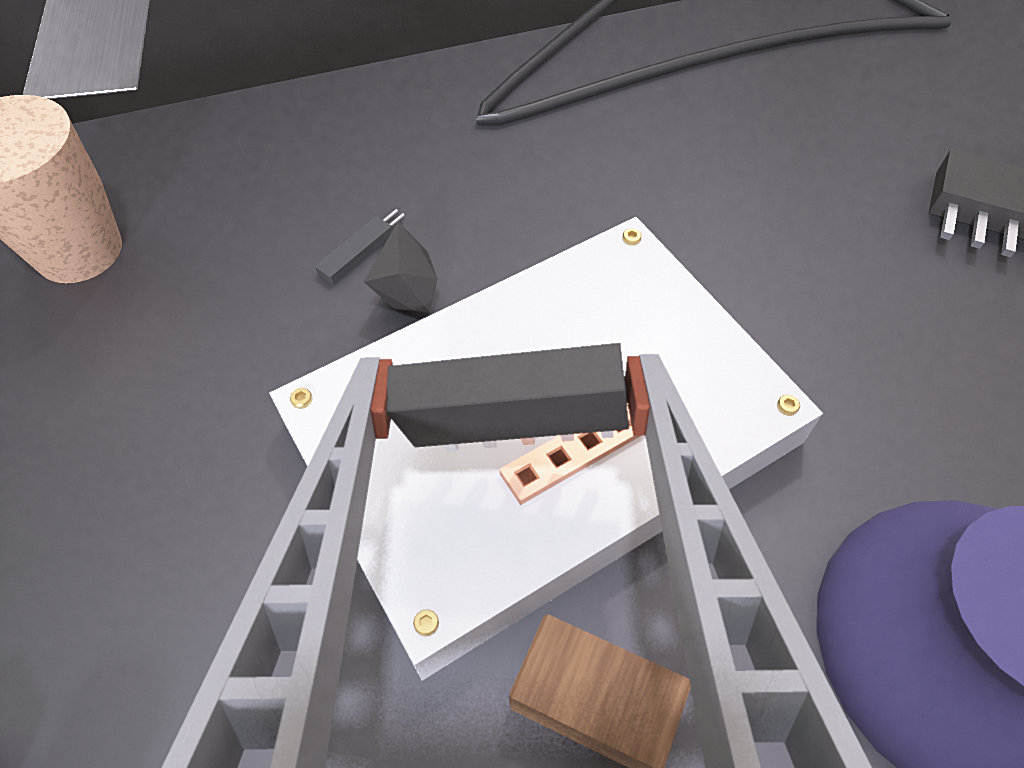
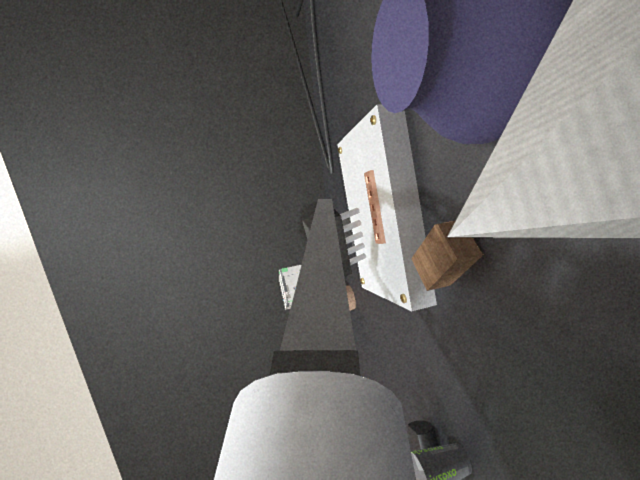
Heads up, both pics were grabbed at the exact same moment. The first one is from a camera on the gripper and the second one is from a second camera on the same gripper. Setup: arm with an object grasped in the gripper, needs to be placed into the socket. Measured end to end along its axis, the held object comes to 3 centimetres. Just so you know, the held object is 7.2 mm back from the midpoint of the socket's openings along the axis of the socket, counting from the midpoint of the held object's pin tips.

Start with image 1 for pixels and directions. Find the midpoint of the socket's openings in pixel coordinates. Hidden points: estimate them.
(590, 439)
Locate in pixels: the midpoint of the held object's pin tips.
(529, 439)
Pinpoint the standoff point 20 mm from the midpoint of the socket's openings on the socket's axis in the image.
(598, 390)
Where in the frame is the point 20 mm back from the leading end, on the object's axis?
(512, 400)
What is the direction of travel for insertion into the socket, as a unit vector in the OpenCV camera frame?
[0.00, 0.53, 0.85]
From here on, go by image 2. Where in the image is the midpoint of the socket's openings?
(372, 207)
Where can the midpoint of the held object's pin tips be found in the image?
(362, 233)
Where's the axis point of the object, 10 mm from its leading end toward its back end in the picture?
(346, 240)
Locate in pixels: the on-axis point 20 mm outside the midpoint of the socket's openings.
(338, 213)
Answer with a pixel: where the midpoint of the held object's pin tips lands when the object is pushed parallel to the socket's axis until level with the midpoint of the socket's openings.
(373, 231)
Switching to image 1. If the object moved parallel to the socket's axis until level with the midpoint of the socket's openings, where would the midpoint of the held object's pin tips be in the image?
(528, 455)
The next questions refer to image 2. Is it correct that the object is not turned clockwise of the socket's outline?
No
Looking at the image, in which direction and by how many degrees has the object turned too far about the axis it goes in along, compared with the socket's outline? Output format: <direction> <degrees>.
clockwise 31
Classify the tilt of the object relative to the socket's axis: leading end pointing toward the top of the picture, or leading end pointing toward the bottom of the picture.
up
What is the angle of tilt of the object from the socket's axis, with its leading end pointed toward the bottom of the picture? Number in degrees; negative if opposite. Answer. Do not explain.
-12
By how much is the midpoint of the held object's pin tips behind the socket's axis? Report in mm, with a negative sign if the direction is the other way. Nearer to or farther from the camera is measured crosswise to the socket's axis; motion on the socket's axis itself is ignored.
4
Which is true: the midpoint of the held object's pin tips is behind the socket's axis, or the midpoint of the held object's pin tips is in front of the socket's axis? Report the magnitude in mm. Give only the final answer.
4 mm behind
